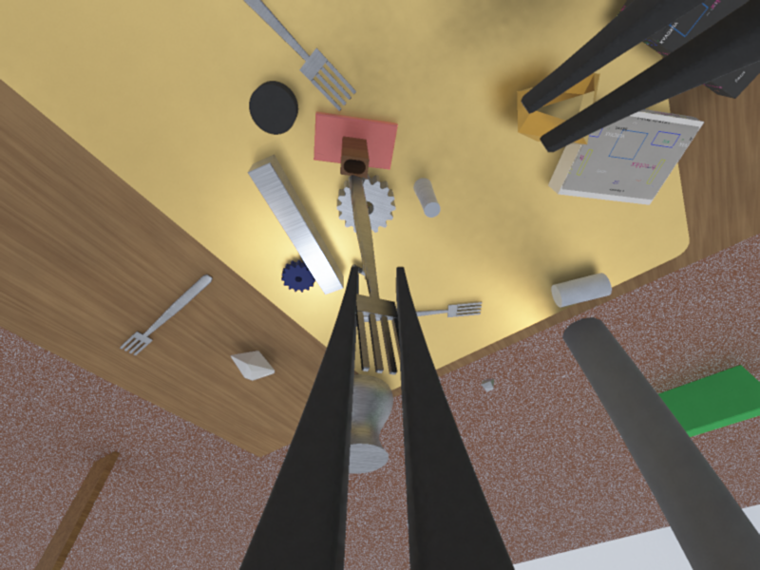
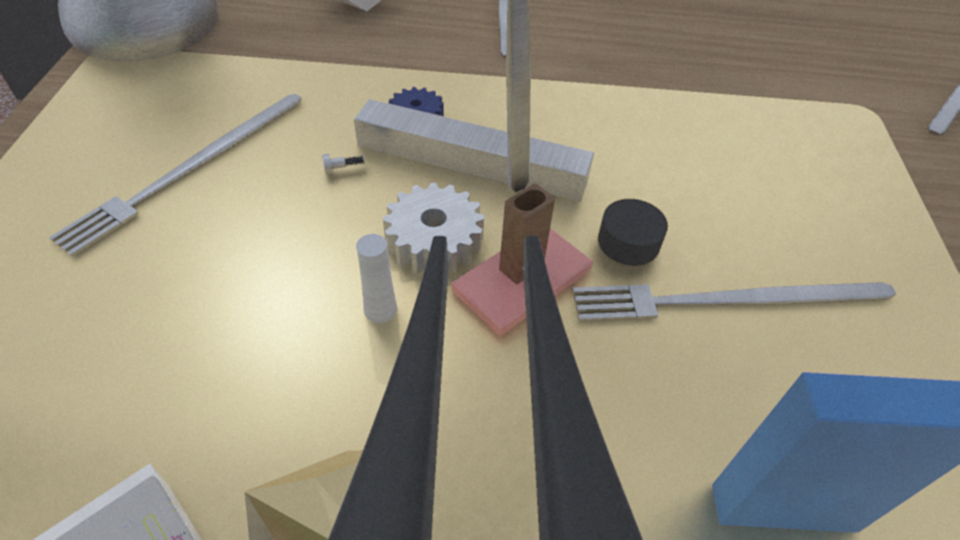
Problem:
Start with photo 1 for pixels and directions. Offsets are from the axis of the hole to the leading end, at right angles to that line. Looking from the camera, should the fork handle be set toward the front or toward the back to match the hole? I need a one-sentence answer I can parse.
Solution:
It should be set toward the front.

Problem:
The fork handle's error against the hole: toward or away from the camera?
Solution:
Away

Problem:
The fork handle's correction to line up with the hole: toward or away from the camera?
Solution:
Toward

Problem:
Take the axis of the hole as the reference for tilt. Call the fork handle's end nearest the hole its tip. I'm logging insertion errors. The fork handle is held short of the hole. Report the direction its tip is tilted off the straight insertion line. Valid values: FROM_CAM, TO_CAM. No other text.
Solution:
TO_CAM

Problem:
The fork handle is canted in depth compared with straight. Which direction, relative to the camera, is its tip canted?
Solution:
Toward the camera

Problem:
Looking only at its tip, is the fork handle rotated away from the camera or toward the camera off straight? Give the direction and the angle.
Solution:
Toward the camera, 4°

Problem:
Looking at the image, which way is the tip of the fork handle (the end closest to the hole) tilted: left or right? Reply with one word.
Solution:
left

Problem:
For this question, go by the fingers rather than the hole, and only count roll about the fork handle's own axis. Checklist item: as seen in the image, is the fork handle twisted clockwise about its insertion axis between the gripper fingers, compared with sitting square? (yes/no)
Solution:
Yes

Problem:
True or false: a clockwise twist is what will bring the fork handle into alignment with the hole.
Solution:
False
